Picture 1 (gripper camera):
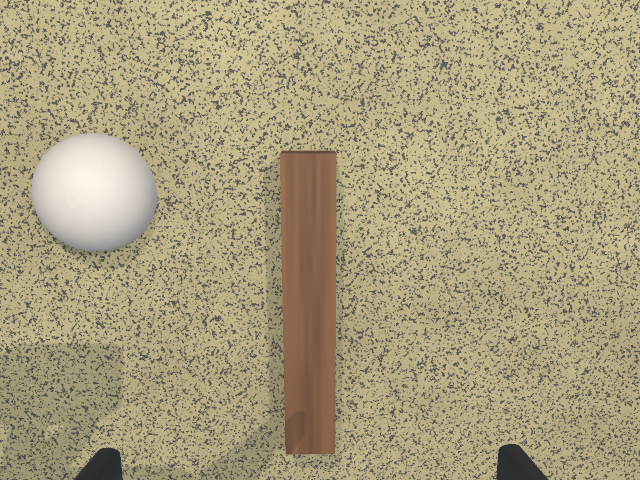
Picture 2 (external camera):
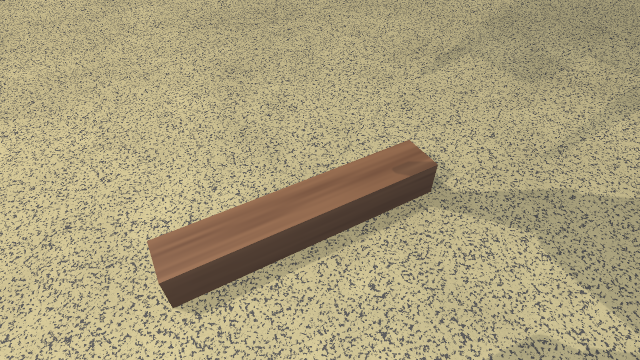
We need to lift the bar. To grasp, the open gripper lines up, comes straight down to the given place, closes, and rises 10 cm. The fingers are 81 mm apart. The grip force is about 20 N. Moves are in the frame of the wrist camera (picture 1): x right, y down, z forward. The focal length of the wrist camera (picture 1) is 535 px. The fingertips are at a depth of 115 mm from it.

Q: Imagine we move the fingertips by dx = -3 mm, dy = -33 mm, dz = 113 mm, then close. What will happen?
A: It's held firmly, and lifts cleanly.

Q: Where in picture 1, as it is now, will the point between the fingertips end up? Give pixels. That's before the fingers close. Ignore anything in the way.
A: (308, 275)
